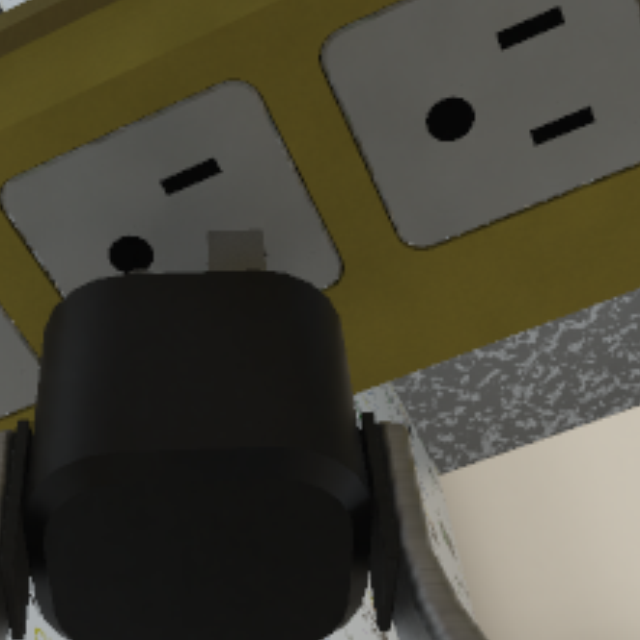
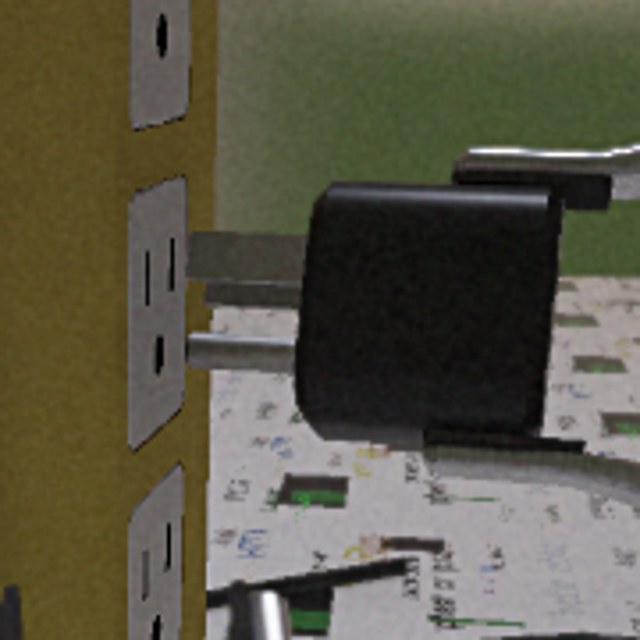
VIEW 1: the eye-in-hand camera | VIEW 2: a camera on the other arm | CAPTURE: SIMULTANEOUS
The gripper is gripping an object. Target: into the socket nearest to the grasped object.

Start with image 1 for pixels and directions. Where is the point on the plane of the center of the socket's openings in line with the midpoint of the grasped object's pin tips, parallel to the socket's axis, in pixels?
(191, 264)

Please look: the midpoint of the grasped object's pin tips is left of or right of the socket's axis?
right

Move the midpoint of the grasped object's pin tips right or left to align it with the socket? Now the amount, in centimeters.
left, 0.2 cm

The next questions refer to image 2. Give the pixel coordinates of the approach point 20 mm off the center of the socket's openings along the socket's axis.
(308, 318)

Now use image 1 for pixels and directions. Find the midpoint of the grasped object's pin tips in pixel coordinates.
(192, 281)

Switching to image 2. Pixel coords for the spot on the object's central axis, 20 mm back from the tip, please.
(341, 314)

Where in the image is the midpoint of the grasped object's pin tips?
(193, 307)

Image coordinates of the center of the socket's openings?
(159, 310)

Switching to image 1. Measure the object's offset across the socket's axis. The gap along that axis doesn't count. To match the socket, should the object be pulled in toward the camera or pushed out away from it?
Pulled in

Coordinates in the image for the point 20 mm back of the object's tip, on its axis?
(195, 388)

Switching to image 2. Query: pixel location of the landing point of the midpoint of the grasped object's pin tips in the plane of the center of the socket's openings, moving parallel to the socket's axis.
(167, 305)

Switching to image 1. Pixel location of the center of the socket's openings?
(175, 236)

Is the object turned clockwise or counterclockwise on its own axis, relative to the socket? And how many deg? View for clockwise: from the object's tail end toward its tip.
clockwise, 24°

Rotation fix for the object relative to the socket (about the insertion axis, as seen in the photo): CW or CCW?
CCW

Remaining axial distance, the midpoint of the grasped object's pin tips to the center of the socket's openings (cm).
0.4 cm

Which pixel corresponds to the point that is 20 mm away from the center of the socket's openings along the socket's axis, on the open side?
(176, 338)
